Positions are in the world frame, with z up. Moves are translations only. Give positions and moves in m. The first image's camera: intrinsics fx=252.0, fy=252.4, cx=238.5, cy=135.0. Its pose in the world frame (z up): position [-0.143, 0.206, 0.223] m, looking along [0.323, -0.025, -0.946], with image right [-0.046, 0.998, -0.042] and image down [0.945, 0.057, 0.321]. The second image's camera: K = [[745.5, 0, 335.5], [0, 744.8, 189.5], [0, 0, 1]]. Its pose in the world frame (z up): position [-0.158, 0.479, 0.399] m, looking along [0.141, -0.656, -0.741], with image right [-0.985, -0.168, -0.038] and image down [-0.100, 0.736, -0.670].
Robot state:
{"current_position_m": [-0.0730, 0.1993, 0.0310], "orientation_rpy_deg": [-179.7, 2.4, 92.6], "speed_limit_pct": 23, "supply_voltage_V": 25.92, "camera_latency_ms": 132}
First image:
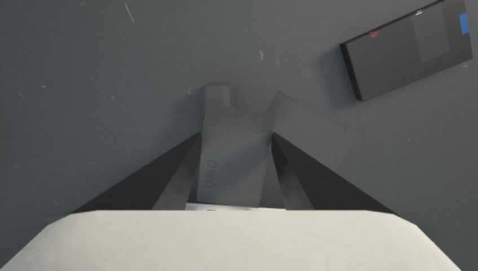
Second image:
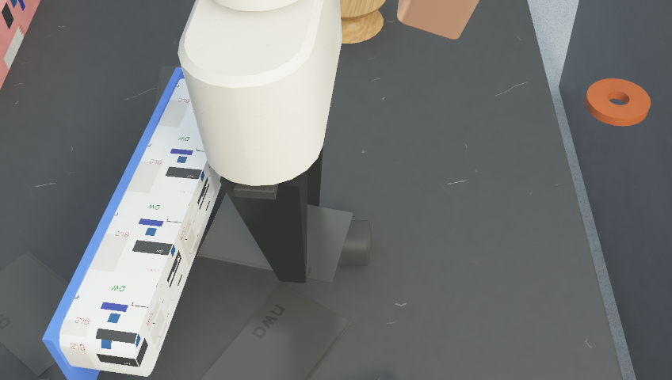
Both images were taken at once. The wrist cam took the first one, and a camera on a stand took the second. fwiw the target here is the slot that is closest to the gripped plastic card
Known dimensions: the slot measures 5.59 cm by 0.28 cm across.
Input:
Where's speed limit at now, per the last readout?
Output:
23%
